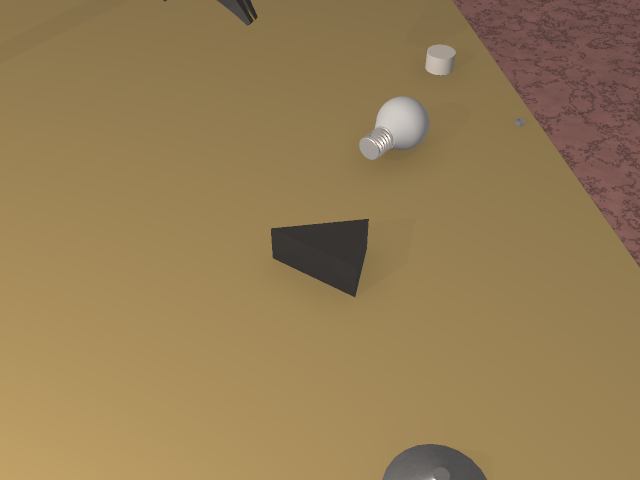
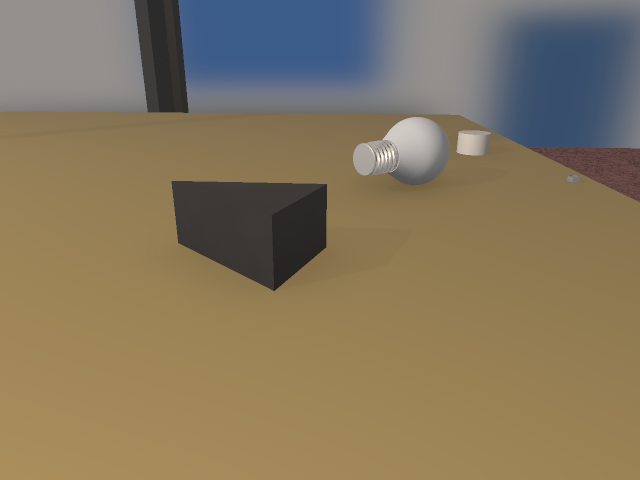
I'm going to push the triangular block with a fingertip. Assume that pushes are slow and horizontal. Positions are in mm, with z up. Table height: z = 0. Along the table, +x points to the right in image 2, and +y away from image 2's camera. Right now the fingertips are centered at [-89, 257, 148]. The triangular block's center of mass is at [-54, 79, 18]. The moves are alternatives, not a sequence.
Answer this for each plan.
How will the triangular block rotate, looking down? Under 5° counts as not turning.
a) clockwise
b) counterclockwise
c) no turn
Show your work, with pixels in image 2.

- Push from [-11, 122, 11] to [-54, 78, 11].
Center of mass: [256, 225]
Path: [337, 213] to [256, 239]
Looking along the push, its line passes 1 mm left of the center of mass.
The fingertip meets that side 41° from head-on, so it slides along it, and the force ends up left of the center of mass.
That turns it clockwise.
Answer: a

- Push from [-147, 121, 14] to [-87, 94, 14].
Center of mass: [256, 225]
Path: [113, 209] to [201, 224]
The line of the push goes through the center of mass.
That leaves almost no lever to turn it.
Answer: c
